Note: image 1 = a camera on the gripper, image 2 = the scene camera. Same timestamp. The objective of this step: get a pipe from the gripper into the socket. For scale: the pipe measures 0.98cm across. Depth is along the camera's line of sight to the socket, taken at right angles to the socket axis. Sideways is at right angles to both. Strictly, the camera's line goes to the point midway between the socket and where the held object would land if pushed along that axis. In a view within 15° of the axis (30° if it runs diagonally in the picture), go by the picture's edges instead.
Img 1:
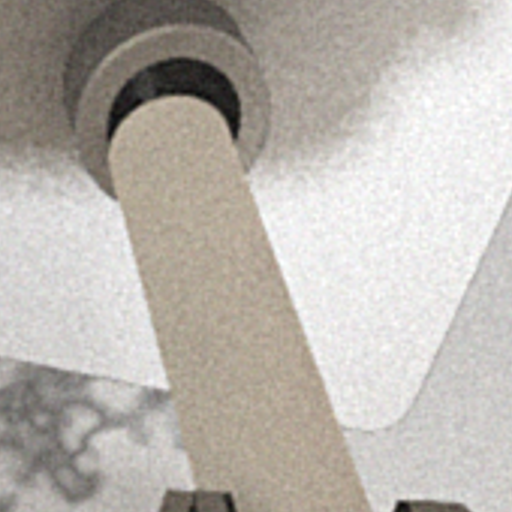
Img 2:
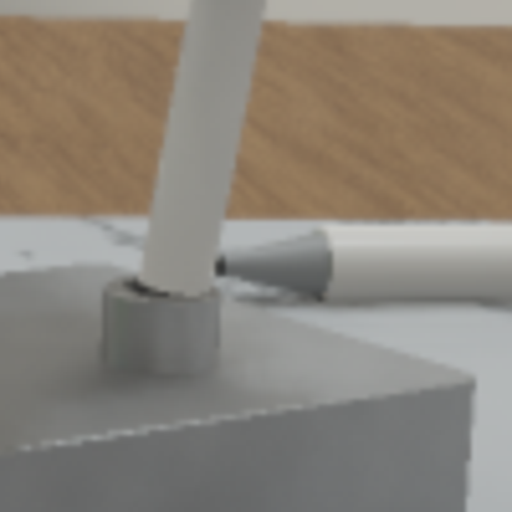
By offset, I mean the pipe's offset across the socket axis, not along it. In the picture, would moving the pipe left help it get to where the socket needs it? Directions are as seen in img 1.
No
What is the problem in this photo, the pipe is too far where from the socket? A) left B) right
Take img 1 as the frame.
A
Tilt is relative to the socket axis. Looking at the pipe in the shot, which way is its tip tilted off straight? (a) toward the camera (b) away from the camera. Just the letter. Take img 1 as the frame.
a
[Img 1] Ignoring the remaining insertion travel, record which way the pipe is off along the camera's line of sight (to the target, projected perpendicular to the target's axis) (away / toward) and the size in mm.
Away, 2 mm
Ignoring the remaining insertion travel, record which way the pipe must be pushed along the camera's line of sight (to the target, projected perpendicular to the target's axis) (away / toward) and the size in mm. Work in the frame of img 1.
Toward, 2 mm
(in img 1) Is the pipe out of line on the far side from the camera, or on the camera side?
On the far side from the camera, 2 mm.
